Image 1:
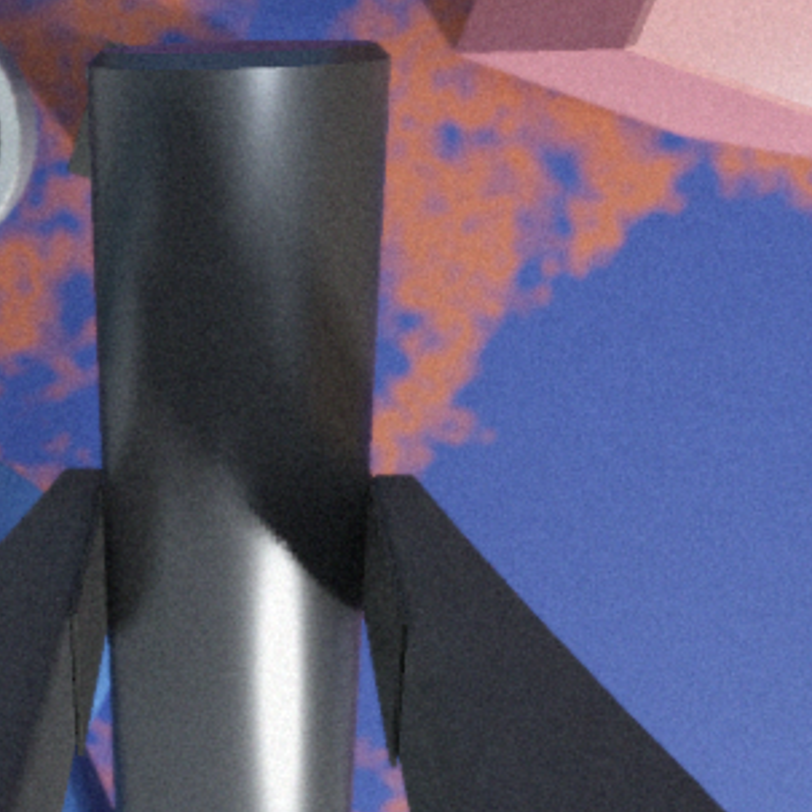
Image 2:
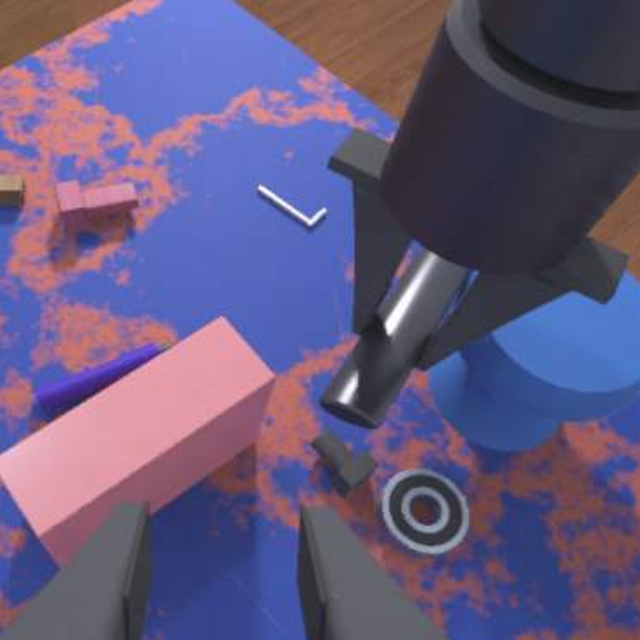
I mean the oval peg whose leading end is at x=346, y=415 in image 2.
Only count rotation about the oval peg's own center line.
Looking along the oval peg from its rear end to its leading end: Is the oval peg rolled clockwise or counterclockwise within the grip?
clockwise
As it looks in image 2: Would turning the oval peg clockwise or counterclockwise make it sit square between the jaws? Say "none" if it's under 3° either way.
clockwise
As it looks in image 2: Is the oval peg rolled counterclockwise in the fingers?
yes
